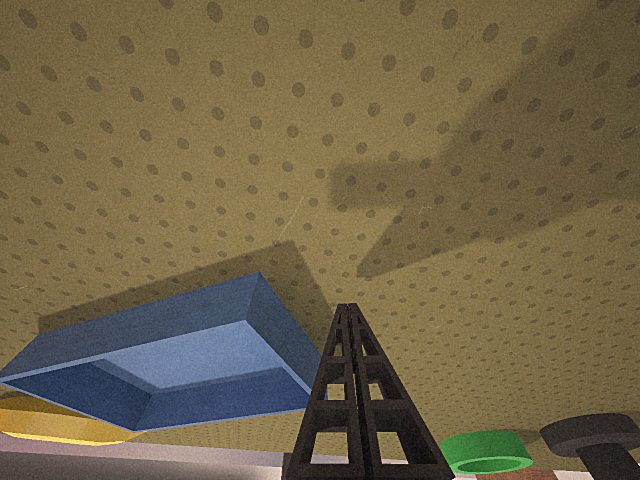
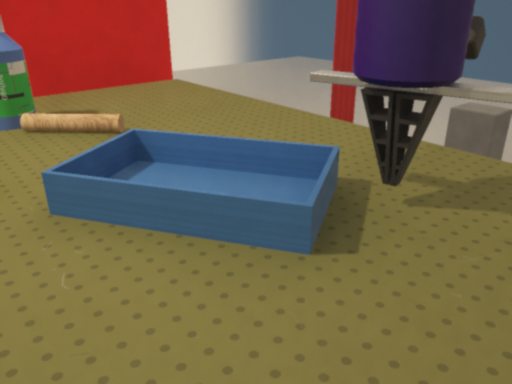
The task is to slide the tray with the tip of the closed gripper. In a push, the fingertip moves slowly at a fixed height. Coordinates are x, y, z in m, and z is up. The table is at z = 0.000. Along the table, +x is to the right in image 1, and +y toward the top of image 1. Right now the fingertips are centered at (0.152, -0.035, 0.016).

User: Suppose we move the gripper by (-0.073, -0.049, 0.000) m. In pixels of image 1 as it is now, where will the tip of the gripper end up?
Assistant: (230, 354)

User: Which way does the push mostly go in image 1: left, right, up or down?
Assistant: left

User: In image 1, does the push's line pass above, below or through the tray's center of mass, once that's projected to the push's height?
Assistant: Through it

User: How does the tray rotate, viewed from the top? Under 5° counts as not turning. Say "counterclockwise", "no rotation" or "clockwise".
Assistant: no rotation

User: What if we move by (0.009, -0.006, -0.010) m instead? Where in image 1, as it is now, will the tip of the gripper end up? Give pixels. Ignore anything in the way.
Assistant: (360, 301)

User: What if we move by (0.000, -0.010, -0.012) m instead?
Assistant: (343, 301)
